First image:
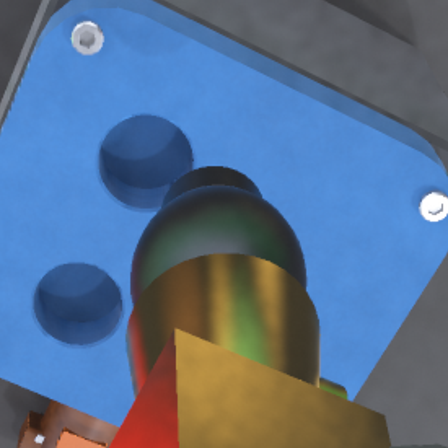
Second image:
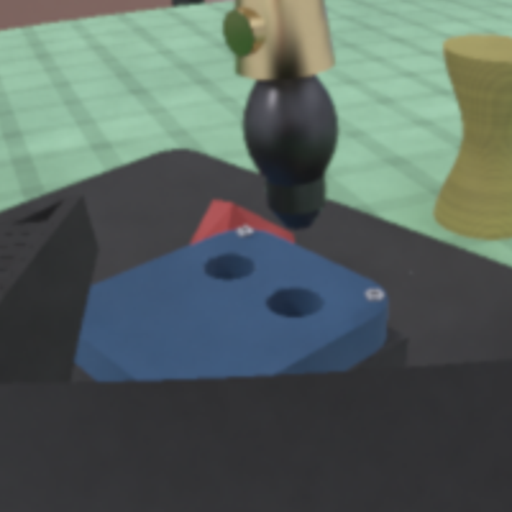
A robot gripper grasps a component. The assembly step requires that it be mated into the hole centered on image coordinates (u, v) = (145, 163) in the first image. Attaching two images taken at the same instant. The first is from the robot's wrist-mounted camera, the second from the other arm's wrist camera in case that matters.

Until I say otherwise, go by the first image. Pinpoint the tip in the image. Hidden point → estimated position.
[211, 197]
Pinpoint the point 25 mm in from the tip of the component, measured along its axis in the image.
[219, 300]
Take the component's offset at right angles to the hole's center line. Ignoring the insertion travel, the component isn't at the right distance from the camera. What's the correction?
Move it farther from the camera.
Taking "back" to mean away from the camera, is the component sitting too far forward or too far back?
too far forward
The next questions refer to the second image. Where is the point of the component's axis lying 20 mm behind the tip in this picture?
[290, 131]
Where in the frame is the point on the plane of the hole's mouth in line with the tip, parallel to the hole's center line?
[299, 323]
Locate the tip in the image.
[299, 223]
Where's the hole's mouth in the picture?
[295, 301]
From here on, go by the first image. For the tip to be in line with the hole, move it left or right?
Left
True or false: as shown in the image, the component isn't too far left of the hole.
True
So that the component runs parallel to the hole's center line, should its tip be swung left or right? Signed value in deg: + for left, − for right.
-1
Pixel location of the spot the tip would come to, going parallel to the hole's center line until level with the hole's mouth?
[207, 132]
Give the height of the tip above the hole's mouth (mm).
24.4
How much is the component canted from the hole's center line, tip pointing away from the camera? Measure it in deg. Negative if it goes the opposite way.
-4
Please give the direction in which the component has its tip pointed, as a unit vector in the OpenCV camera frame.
[0.02, -0.64, 0.77]
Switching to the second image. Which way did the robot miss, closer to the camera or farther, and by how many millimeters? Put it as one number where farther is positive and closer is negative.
-9.3 mm
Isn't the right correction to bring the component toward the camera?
No
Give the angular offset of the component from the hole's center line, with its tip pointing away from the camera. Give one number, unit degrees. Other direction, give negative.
-1
